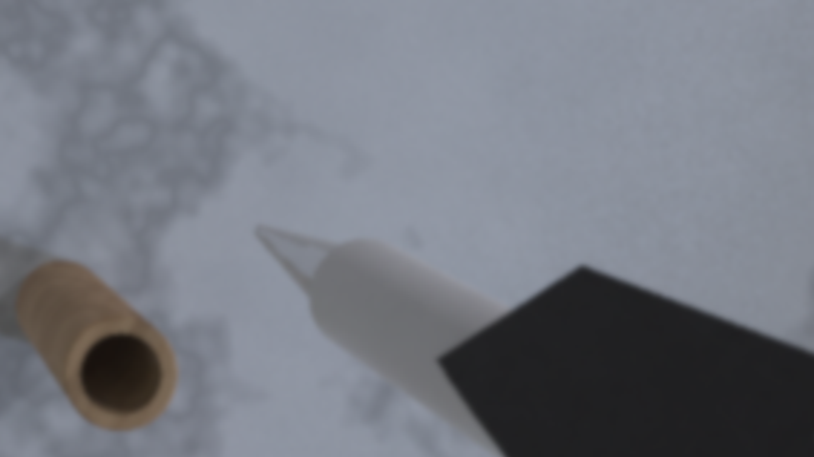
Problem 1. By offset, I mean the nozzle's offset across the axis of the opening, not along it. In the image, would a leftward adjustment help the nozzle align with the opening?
Yes

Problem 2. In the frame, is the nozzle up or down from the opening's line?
It's up from the line in the frame.

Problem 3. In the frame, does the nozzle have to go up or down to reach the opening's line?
It has to go down in the frame.

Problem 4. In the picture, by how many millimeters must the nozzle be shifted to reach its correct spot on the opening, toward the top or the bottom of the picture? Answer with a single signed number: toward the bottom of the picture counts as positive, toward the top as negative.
+16.2 mm

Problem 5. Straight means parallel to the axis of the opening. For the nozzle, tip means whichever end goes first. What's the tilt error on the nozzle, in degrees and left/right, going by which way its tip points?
6° left

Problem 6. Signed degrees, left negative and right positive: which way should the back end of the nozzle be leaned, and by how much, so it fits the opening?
-6°

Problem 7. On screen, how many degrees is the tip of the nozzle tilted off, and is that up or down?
6°, up

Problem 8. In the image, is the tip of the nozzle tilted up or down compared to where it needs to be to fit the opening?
up

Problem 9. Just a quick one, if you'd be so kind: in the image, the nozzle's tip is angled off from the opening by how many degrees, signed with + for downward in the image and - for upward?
-6°
